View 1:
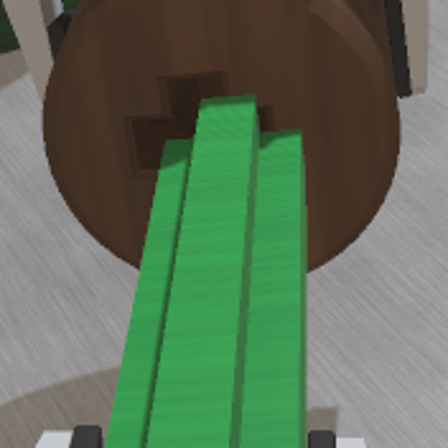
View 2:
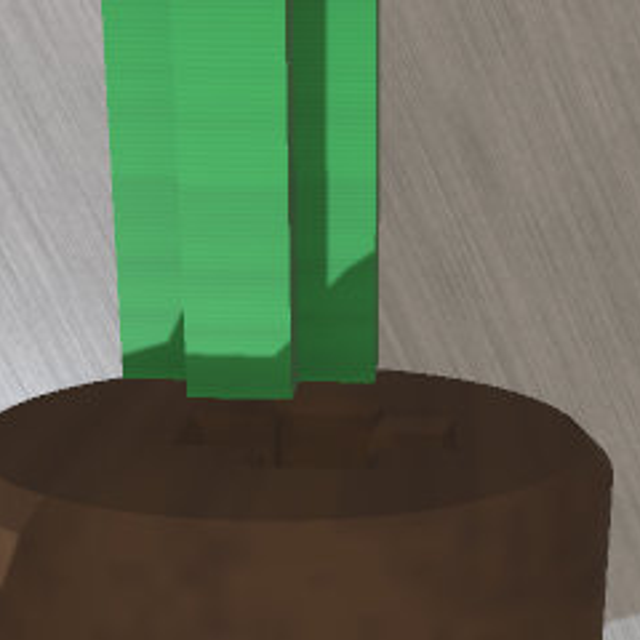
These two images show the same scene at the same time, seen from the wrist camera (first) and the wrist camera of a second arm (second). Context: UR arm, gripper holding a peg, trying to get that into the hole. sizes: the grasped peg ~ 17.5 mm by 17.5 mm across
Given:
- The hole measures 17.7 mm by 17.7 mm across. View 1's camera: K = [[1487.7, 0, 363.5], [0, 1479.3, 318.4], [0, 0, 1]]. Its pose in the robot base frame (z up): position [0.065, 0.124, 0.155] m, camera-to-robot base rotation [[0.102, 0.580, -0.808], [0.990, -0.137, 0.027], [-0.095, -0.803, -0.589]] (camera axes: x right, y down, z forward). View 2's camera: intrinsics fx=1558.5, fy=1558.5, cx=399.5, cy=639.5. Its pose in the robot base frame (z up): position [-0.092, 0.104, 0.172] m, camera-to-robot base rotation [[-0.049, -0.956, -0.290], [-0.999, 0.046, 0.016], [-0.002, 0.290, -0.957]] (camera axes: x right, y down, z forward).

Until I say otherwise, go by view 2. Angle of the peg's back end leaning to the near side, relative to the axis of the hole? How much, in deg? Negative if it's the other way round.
0.1

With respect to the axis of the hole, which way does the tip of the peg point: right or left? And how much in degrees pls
0.1 degrees right

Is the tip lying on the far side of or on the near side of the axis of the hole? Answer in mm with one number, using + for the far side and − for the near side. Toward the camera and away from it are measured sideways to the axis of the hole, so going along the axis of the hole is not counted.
1.3

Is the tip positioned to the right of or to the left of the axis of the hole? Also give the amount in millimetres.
4.5 mm left

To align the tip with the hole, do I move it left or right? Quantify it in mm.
4.5 mm right

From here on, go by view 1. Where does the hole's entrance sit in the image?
(201, 142)

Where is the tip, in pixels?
(236, 159)

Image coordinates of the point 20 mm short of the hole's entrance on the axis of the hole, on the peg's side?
(191, 210)

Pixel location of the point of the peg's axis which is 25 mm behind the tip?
(227, 249)

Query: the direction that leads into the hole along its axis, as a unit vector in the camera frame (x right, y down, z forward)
[-0.03, -0.51, 0.86]

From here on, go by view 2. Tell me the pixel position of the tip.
(254, 369)

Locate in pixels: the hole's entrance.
(318, 430)

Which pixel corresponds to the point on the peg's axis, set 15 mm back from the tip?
(248, 150)

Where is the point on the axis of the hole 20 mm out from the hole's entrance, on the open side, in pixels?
(316, 139)

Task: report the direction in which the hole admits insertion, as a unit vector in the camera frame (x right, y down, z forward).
[-0.01, 0.93, 0.38]

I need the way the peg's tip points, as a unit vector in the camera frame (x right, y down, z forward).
[-0.01, 0.93, 0.38]

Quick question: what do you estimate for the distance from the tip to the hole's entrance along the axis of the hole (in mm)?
4.2

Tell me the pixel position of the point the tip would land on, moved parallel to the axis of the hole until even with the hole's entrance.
(255, 426)

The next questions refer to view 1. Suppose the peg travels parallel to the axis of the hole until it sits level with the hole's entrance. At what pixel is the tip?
(237, 146)
